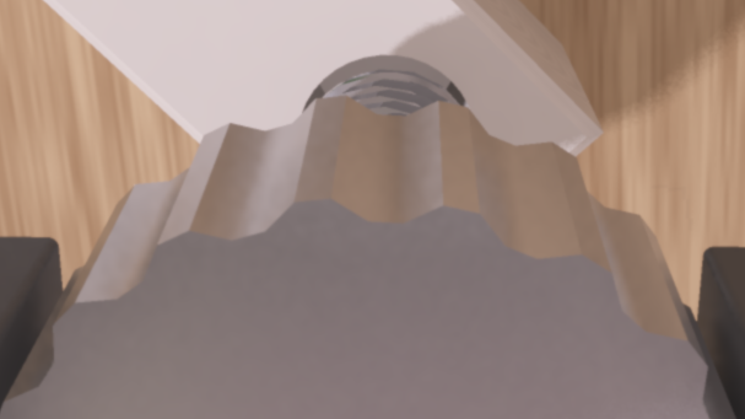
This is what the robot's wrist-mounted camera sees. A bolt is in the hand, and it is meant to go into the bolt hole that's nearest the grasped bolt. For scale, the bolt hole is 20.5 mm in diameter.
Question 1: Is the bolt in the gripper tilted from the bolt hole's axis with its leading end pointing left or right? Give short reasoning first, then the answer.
Leading end at (388, 151)
30 mm back along its center line: (380, 284)
If it were straight, that would be at (391, 280)
The difference has a component of 10.7 px left
At about 11.48 px/mm, that's 10.7 / 11.48 = 0.9 mm
Its back end leans asin(0.9 / 30) = 2° that way, so its leading end points right
Final answer: right
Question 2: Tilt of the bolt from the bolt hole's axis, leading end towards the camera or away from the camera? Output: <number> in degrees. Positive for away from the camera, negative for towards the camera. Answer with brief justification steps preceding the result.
If it were straight, the bolt would be seen about 22° from end-on
It's seen about 23° from end-on
Its back end leans 23 - 22 = 1° away from the camera, so its leading end points towards the camera
Final answer: -1
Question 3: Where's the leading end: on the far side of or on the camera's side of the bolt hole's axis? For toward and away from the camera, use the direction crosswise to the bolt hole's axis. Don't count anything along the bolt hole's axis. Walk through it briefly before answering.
Leading end at (388, 151), bolt hole at (386, 139)
Gap along the axis ≈ 6.8 mm
Pushed straight in, it lands at (387, 129)
Its miss has a component of 10.3 px towards the camera
Scale that way ≈ 8.14 px/mm
Offset = 10.3 / 8.14 = 1.3 mm
Final answer: camera's side
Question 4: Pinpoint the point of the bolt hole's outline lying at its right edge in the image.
(475, 137)
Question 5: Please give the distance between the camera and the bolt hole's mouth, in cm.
14.6 cm
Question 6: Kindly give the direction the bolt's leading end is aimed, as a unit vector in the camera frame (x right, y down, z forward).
[0.04, -0.32, 0.95]
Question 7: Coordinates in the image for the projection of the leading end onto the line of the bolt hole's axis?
(386, 162)
